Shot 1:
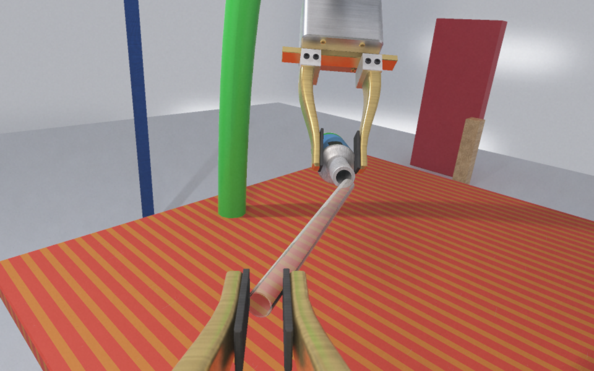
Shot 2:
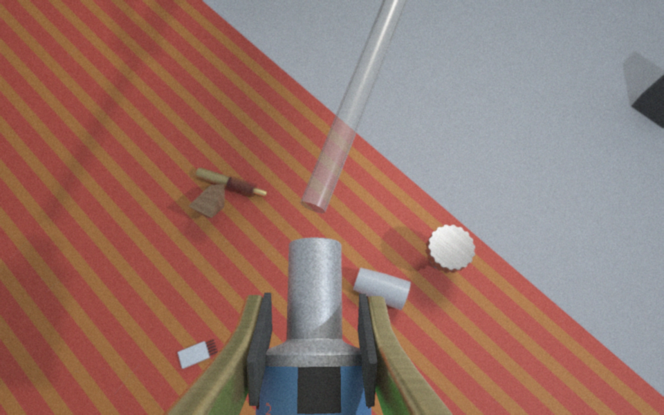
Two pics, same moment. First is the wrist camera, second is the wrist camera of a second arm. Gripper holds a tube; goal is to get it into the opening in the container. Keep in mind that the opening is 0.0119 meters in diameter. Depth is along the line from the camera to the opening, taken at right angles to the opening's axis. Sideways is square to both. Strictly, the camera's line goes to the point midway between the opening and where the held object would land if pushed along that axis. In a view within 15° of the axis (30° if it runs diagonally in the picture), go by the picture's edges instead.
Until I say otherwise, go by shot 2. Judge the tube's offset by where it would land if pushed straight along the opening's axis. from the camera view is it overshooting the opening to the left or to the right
to the left
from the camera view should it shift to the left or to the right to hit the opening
to the right
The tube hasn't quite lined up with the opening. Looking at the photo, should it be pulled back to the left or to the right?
It should be pulled back to the right.
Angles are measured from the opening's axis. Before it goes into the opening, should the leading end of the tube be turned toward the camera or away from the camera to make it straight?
toward
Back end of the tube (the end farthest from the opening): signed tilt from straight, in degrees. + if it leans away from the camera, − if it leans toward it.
-3°
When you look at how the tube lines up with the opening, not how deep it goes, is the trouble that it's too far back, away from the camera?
Yes
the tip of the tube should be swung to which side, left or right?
right
